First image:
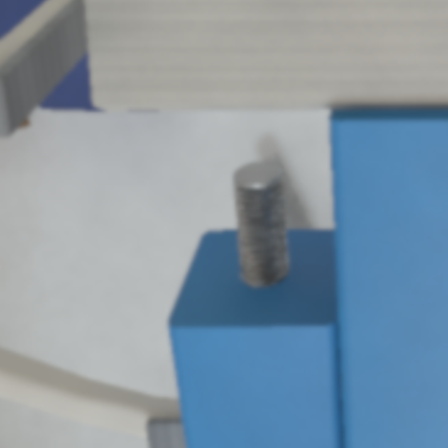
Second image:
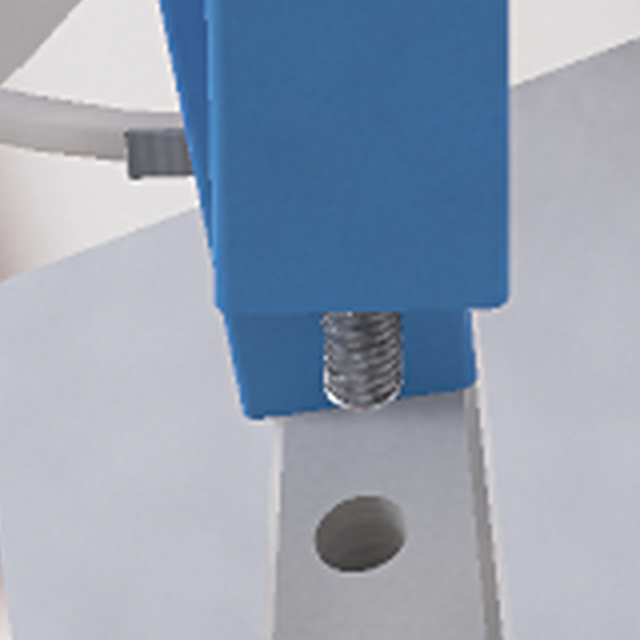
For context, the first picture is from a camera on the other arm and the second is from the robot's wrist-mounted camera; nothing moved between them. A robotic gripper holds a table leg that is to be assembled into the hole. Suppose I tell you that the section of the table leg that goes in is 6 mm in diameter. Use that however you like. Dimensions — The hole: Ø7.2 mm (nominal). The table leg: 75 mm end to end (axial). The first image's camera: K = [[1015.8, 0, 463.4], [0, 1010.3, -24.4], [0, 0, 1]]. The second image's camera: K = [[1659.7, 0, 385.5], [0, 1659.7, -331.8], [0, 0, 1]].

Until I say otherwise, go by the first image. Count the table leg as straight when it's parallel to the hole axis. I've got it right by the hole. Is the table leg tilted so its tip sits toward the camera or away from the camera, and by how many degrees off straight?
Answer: Tip toward the camera, 8°

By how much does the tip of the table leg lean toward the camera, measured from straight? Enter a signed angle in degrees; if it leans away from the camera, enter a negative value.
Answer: 8°

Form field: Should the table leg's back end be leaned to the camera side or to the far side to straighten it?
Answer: The back end should be leaned 8° to the camera side.

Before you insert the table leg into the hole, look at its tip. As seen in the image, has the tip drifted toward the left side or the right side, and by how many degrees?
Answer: The left side, 2 degrees

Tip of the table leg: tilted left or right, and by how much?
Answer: Left by 2°

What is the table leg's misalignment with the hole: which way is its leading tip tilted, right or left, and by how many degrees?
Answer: Left, 2 degrees

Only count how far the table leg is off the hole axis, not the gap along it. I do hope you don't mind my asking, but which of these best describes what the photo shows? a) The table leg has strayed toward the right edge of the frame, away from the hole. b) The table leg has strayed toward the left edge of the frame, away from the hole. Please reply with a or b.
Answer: a

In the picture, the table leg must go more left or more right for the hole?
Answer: More left

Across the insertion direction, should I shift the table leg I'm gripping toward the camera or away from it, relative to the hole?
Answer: I should shift it toward the camera.

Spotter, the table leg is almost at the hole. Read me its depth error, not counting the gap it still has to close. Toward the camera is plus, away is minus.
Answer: -1 mm

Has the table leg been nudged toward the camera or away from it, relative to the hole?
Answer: Away from it
